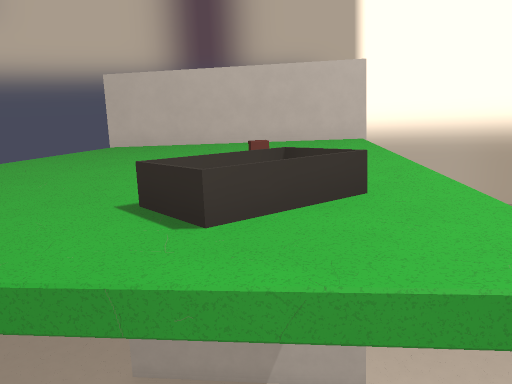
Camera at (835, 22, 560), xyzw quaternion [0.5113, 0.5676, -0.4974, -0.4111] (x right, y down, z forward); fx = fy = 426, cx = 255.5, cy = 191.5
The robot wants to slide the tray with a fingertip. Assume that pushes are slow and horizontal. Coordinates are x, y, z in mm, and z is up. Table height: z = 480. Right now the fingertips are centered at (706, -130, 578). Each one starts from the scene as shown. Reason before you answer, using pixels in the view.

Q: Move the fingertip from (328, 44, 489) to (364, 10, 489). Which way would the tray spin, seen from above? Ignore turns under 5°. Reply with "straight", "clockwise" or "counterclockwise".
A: Center of mass: (255, 185)
Path: (336, 176) to (306, 181)
The line of the push goes through the center of mass.
That leaves almost no lever to turn it.
Answer: straight

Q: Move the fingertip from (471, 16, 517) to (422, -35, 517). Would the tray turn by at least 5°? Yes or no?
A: Center of mass: (255, 185)
Path: (310, 168) to (259, 163)
The line of the push goes through the center of mass.
That leaves almost no lever to turn it.
Answer: No
